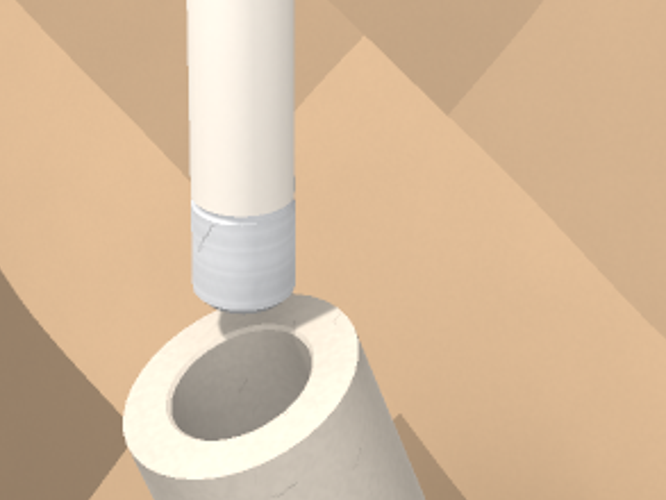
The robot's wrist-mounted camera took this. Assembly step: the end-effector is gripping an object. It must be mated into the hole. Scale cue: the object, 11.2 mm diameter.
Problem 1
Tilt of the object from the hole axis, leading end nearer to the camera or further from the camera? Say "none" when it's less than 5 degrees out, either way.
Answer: none

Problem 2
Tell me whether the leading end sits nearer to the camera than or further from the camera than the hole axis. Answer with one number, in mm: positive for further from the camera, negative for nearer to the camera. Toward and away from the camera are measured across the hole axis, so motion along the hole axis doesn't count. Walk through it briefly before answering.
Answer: Leading end at [244, 291], hole at [239, 379]
Gap along the axis ≈ 3.1 mm
Pushed straight in, it lands at [253, 314]
Its miss has a component of 52.3 px further from the camera
Scale that way ≈ 5.68 px/mm
Offset = 52.3 / 5.68 = 9.2 mm
Final answer: 9.2

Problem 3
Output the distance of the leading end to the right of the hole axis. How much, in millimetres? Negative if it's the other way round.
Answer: 4.2

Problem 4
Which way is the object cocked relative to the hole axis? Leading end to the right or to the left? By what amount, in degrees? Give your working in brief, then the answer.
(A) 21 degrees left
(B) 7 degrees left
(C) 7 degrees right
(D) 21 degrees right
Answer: Leading end at [244, 291]
20 mm back along its center line: [241, 120]
If it were straight, that would be at [177, 141]
The difference has a component of 67.1 px to the right
At about 9.49 px/mm, that's 67.1 / 9.49 = 7.1 mm
Its back end leans asin(7.1 / 20) = 21° that way, so its leading end points to the left
Final answer: A
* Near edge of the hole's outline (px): [258, 425]
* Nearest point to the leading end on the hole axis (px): [229, 356]
